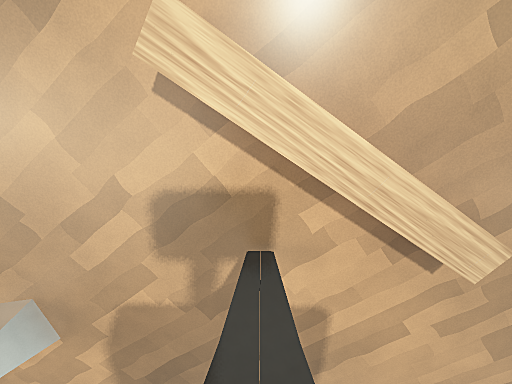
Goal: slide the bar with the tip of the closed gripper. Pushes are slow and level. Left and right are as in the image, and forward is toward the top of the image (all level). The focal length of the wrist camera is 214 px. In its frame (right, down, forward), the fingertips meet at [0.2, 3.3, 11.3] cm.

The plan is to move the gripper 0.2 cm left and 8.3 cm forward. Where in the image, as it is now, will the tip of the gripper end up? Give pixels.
[257, 78]

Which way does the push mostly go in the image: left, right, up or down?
up

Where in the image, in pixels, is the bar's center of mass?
[342, 162]

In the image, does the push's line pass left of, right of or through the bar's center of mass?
Left of it

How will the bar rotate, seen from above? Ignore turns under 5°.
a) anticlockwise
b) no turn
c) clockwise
c

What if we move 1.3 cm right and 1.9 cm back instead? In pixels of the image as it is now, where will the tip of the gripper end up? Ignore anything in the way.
[283, 284]
